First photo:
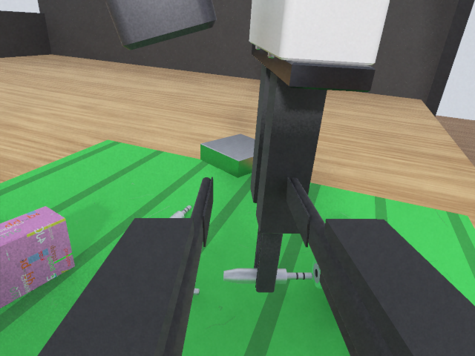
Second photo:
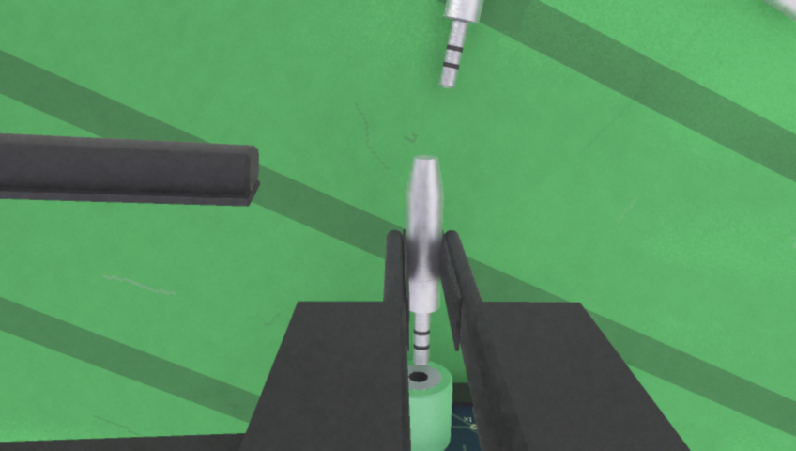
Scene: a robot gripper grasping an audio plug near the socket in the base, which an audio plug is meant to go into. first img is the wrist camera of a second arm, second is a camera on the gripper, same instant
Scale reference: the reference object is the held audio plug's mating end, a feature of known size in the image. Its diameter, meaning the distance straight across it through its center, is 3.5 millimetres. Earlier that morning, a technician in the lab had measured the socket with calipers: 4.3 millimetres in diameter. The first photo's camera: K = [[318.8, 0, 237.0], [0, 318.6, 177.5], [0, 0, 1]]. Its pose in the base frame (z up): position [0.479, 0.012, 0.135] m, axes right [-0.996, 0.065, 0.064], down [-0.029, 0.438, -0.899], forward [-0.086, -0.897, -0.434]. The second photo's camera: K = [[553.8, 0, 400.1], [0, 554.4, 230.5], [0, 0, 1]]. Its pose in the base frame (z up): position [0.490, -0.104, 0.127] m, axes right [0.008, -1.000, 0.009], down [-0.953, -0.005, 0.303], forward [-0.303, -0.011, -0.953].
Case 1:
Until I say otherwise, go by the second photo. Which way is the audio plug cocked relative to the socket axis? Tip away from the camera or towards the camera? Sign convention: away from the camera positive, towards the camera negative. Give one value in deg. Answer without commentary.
0

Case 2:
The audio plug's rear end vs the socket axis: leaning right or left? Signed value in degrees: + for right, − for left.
0

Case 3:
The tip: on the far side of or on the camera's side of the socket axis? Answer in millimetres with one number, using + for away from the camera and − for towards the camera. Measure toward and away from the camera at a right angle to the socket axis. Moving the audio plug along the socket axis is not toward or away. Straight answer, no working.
2.7

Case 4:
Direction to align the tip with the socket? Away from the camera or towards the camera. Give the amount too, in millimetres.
towards, 2.7 mm

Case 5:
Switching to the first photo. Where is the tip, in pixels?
(312, 276)

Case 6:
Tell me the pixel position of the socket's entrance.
(316, 273)

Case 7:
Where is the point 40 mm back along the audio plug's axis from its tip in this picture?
(234, 275)

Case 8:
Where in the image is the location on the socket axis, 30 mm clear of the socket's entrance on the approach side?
(258, 272)

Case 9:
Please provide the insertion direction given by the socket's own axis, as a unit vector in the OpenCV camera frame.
[1.00, 0.03, 0.09]

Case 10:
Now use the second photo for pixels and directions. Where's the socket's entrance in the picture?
(418, 376)

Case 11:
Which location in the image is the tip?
(421, 363)

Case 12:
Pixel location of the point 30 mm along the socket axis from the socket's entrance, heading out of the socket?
(421, 245)

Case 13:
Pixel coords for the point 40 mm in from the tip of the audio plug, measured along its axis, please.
(425, 185)

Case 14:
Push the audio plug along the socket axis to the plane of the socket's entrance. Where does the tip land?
(420, 370)

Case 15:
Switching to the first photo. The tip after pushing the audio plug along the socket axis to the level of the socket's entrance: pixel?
(315, 276)
